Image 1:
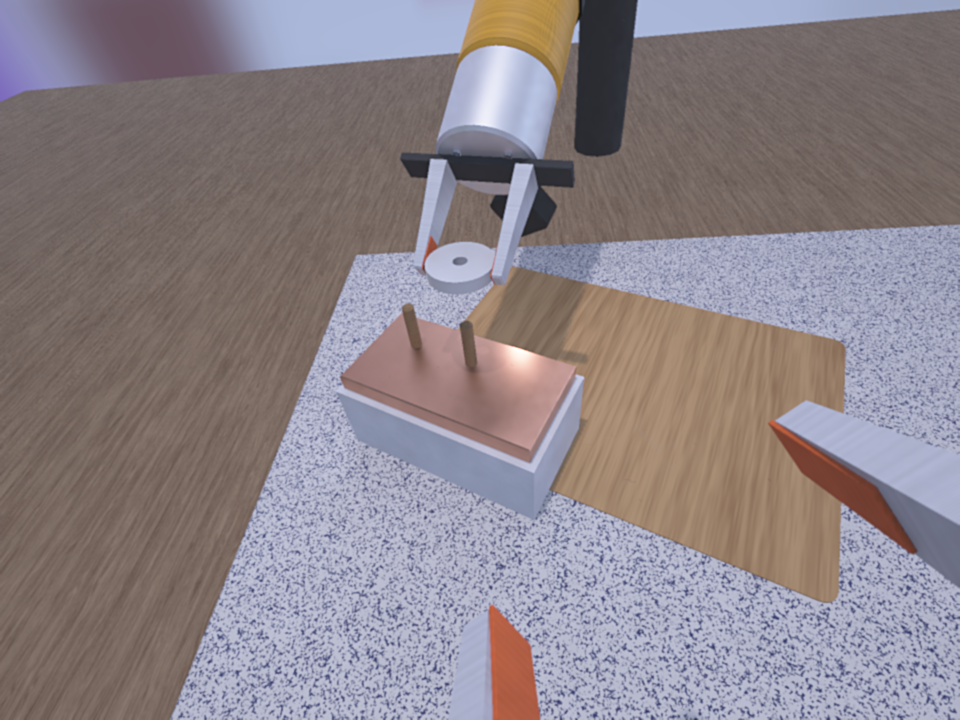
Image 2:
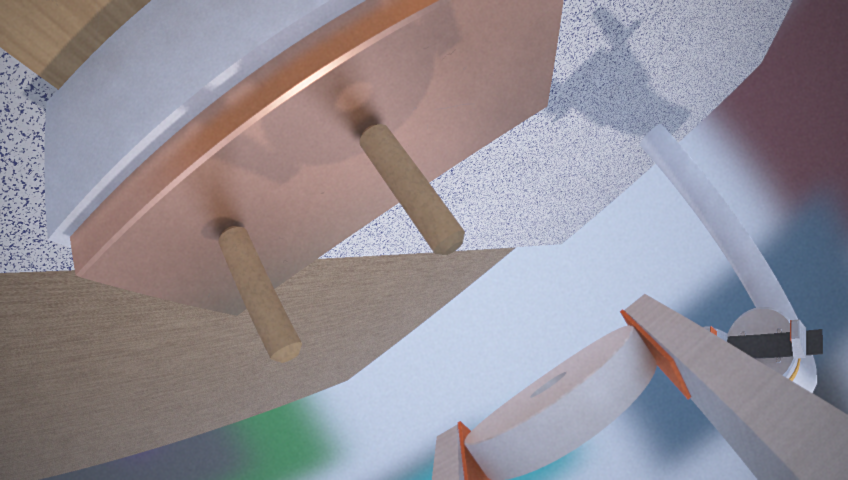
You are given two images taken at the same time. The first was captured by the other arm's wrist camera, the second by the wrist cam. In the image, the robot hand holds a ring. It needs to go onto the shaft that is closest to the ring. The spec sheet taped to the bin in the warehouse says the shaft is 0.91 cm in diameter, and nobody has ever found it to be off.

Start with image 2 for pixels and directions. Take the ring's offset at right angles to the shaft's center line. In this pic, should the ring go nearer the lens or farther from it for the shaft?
Farther
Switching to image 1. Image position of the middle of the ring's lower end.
(461, 273)
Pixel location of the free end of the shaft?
(465, 322)
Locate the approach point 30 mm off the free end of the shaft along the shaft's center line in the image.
(460, 287)
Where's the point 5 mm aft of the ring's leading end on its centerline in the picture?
(460, 266)
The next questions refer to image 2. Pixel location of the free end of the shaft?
(453, 248)
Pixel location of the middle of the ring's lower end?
(548, 384)
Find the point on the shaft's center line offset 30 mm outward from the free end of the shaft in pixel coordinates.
(526, 353)
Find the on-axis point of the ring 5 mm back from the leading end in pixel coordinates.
(560, 402)
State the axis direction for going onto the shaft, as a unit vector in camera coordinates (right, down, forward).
[-0.54, -0.78, 0.31]
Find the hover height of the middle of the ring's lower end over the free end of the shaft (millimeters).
38
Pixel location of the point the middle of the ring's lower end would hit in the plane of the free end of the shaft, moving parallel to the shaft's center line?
(451, 245)
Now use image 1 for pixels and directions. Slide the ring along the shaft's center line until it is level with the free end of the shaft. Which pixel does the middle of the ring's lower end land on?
(467, 319)
